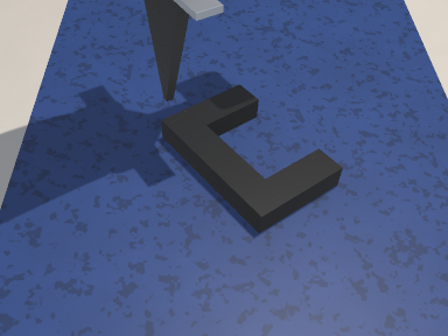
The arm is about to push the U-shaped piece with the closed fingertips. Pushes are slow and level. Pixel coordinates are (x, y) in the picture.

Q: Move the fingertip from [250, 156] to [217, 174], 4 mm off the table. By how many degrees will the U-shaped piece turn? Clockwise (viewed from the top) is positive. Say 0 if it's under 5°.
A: 0

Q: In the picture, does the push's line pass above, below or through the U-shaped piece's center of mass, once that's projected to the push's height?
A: Through it

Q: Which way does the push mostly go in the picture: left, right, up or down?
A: left
